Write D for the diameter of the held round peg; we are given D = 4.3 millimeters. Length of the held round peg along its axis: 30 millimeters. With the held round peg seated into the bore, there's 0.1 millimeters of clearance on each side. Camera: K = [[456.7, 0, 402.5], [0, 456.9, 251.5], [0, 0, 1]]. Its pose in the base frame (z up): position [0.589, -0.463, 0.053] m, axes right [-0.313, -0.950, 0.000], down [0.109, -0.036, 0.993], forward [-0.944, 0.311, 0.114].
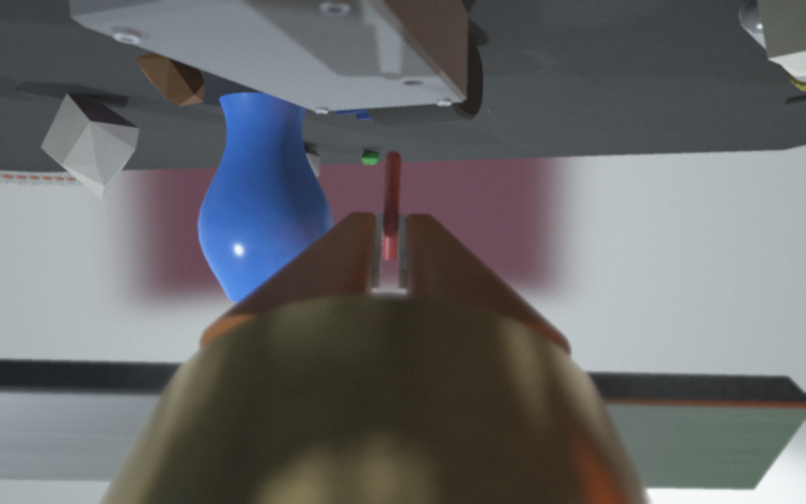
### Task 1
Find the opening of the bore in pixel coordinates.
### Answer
[413, 83]
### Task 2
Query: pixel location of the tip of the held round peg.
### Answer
[393, 151]
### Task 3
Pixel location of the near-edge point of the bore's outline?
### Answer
[413, 81]
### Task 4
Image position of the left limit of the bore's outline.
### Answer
[404, 83]
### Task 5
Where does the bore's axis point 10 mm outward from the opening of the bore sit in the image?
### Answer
[413, 125]
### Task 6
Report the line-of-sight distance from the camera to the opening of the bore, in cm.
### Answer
12.0 cm
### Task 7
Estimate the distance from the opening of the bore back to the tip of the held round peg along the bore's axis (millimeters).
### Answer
16.2 mm
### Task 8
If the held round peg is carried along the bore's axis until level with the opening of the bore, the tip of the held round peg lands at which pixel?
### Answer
[393, 84]
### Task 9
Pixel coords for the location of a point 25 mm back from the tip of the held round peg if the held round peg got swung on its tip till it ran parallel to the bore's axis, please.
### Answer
[393, 249]
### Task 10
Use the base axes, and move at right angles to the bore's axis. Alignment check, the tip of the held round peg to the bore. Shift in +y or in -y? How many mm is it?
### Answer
-y, 5.2 mm
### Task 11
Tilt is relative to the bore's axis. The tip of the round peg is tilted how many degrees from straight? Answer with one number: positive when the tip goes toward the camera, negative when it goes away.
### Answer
+19°
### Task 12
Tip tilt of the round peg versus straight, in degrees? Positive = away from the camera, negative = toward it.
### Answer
-19°
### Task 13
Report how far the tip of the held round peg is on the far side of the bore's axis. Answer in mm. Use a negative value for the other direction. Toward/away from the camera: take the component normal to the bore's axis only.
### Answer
1.4
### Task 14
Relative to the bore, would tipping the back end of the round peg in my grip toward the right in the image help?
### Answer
Yes
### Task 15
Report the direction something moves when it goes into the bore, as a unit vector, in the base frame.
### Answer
[0.00, 0.00, -1.00]
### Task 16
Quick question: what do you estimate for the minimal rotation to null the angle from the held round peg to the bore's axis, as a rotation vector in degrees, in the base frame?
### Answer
[9, 17, 0]
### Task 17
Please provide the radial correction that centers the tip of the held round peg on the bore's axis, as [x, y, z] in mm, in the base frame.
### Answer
[-0.3, -5.2, 0.0]
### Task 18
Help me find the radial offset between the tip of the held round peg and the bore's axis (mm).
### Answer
5.2 mm
